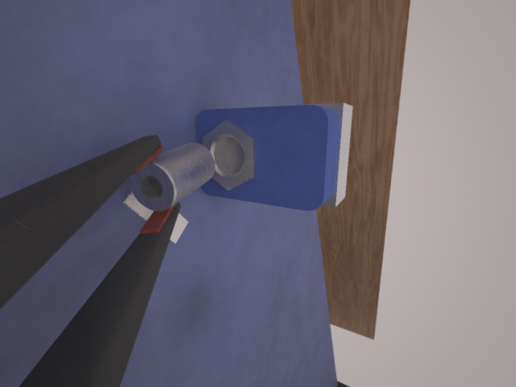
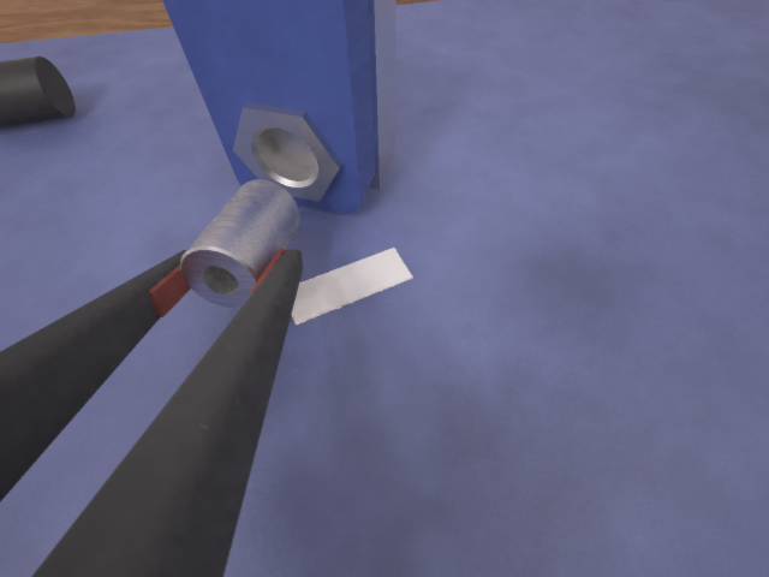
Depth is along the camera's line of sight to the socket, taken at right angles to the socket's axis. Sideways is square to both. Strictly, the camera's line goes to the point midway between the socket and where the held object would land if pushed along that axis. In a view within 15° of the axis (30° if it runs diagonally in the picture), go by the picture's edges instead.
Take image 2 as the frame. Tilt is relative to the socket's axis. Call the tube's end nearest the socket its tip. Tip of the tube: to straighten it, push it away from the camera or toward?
Toward

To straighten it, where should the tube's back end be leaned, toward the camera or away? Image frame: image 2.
It should be leaned away from the camera.

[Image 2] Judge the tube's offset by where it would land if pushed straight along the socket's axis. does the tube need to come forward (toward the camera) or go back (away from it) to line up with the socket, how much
forward, 3.3 mm

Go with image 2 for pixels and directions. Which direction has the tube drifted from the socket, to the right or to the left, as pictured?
It has drifted to the right.
